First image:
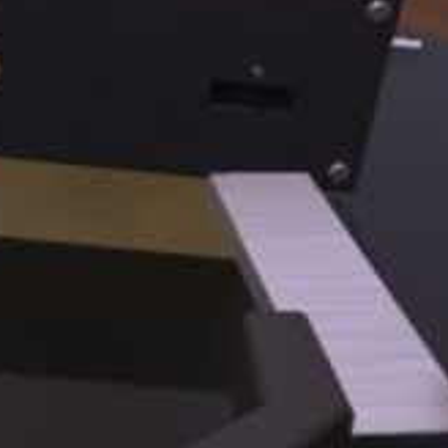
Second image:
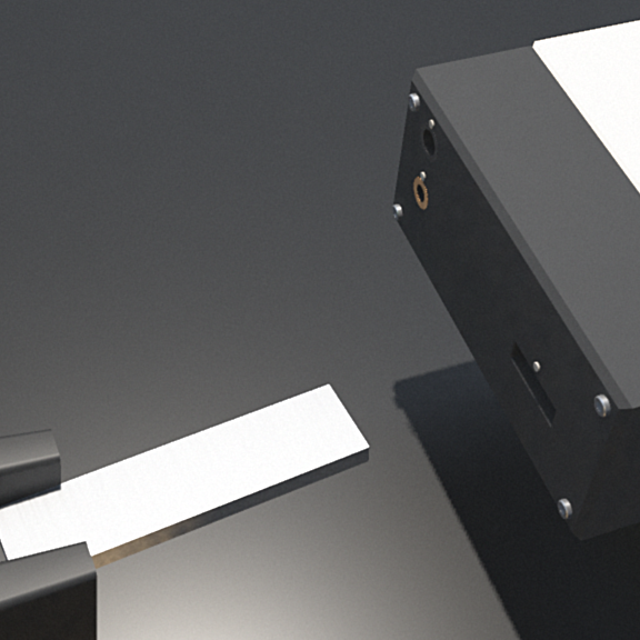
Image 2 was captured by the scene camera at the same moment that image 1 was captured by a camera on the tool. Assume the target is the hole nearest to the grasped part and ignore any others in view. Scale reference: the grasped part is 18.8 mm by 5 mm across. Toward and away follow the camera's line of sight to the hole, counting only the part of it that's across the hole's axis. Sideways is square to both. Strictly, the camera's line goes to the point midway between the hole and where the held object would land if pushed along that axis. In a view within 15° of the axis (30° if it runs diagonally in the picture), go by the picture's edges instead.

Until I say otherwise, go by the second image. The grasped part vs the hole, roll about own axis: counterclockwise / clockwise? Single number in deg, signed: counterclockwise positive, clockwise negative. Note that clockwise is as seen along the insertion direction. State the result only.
+5
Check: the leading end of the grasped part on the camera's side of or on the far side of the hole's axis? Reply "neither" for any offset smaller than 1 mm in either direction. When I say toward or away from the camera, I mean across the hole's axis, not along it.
Far side
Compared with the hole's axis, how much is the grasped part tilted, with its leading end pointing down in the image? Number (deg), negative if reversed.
-5
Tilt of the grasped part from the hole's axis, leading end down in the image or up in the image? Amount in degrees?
Up, 5°
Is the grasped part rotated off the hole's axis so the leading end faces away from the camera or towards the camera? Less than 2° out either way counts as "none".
none
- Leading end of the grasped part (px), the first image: (256, 184)
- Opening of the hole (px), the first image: (253, 96)
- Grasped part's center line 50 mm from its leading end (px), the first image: (341, 333)
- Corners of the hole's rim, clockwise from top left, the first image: (212, 80), (298, 89), (293, 113), (207, 104)
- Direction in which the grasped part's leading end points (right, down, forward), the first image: [-0.08, -0.48, 0.88]
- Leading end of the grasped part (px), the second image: (349, 422)
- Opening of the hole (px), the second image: (532, 383)
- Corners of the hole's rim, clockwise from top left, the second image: (514, 341), (555, 410), (550, 425), (510, 357)
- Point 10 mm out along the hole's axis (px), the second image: (491, 394)
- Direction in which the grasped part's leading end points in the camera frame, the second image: [0.90, -0.30, 0.32]
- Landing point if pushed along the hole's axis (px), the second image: (518, 375)
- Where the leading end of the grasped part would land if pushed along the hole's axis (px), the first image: (225, 111)
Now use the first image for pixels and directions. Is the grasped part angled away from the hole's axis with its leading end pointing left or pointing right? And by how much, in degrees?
Left, 3°
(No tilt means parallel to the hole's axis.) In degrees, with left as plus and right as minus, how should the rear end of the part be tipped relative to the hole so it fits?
+3°
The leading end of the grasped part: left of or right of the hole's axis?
Left
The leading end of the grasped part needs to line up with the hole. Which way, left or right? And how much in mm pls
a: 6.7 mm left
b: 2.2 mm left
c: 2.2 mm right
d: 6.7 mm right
d
